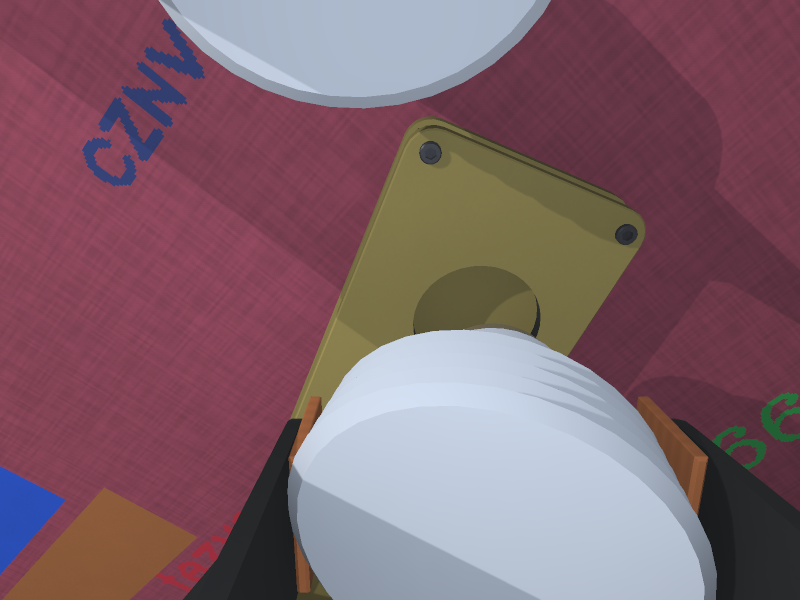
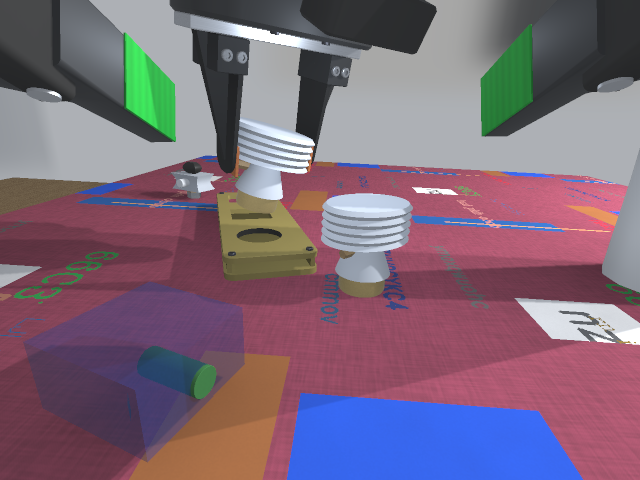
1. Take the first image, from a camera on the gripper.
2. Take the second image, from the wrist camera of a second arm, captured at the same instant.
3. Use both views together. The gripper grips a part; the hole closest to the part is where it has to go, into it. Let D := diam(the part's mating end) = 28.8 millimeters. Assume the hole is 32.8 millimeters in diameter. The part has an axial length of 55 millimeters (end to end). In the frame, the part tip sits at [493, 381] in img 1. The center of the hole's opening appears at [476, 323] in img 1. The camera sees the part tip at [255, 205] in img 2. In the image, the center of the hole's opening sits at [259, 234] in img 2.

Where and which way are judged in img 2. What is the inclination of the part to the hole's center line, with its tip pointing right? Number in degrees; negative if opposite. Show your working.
Tip at [255, 205]
50 mm back along its center line: [272, 135]
If it were straight, that would be at [254, 132]
The difference has a component of 18.3 px right
At about 1.53 px/mm, that's 18.3 / 1.53 = 12.0 mm
Its back end leans asin(12.0 / 50) = 14° that way, so its tip points left
=> -14
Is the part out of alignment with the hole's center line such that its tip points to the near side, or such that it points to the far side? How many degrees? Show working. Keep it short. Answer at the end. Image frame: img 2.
If it were straight, the part would be seen about 76° from end-on
It's seen about 71° from end-on
Its back end leans 76 - 71 = 5° to the near side, so its tip points to the far side
=> 5 degrees to the far side
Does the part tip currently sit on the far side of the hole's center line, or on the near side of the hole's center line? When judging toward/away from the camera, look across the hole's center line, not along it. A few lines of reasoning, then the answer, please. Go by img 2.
Img 2: tip at [255, 205], hole at [259, 234]
Img 1: tip at [493, 381], hole at [476, 323]
Let g be the gap along the axis, d the offset away from img 2's camera, and s the offset to the right in img 2
s ≈ -2.2 mm
In img 2 it looks 21.0 mm out along the axis: 0.95 g + 0.32 d = 21.0
In img 1 it looks 0.5 mm across the axis (right is positive): -0.7 d - 0.71 s = 0.5
Solving: g = 21.6 mm, d = 1.5 mm
=> Far side
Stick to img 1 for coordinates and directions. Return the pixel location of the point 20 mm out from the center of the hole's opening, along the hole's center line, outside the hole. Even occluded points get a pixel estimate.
[487, 368]
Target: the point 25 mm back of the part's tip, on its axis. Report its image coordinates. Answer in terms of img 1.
[492, 441]
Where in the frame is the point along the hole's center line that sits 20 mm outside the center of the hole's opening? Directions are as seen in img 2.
[258, 208]
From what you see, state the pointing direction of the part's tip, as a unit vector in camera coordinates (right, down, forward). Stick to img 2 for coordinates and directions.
[-0.30, 0.88, 0.37]
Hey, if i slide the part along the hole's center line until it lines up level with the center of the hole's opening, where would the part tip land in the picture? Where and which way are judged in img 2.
[256, 234]
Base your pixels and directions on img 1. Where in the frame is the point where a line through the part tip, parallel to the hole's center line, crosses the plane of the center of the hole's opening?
[480, 331]
